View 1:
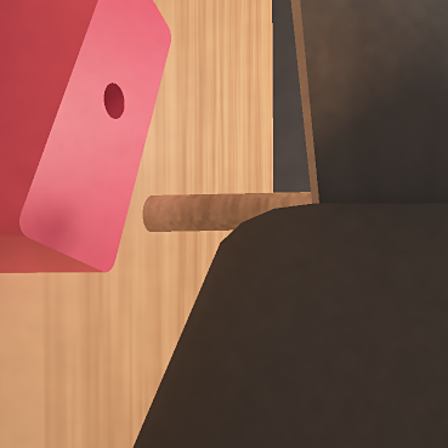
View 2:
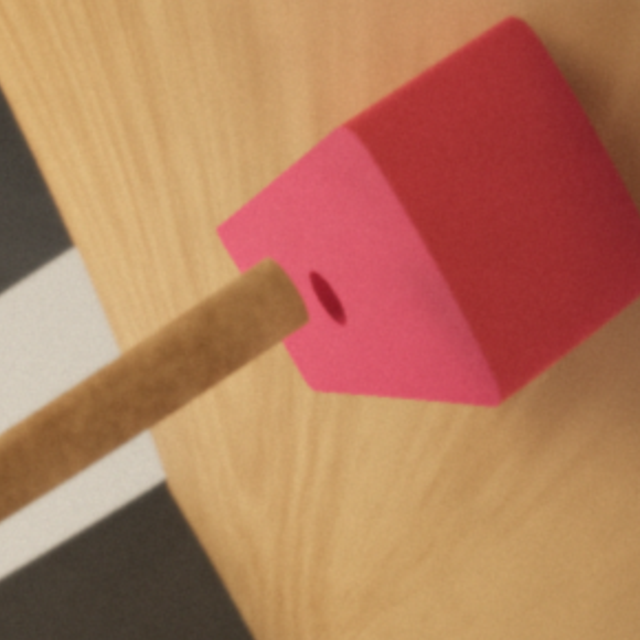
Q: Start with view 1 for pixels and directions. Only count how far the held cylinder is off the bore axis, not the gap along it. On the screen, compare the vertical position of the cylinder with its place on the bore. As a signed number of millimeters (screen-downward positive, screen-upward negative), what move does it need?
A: -20.9 mm
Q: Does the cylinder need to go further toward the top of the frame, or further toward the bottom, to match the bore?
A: Further toward the top
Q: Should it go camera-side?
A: No.
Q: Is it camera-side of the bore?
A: Yes.
